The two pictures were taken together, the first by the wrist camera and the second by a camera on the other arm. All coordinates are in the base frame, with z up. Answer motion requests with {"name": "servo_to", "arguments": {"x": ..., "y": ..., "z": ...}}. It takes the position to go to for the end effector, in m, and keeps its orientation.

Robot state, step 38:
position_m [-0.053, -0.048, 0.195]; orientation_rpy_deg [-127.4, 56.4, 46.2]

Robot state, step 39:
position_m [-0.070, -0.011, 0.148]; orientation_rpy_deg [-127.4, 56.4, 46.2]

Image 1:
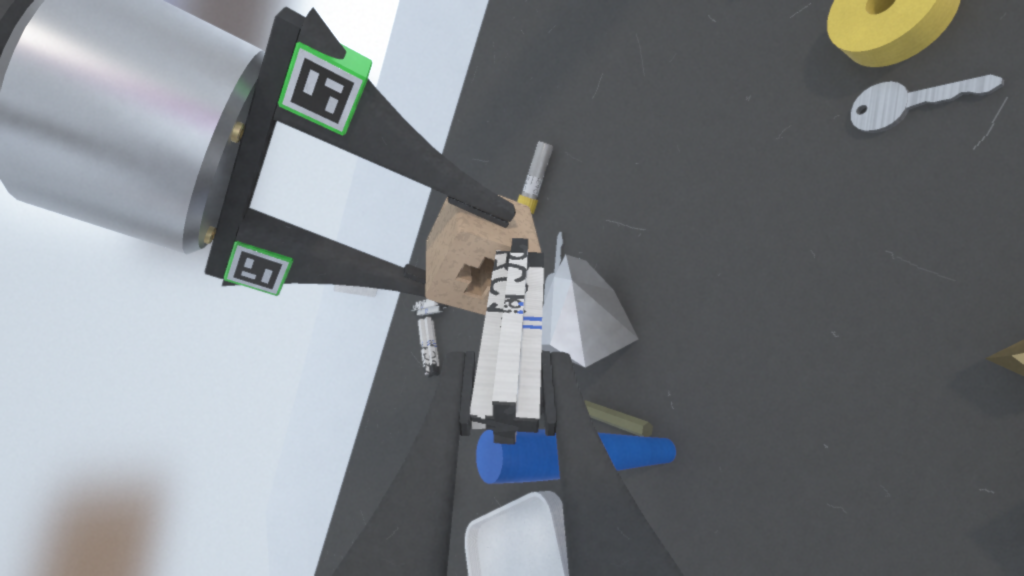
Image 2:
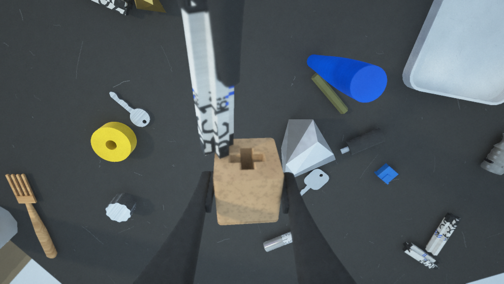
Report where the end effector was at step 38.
[-0.053, -0.048, 0.195]
